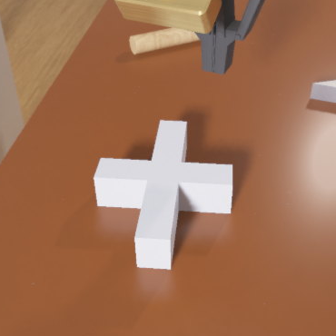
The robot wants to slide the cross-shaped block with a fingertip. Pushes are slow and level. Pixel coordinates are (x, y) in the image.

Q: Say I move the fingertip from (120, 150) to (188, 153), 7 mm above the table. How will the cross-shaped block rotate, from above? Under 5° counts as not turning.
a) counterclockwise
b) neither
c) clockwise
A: c
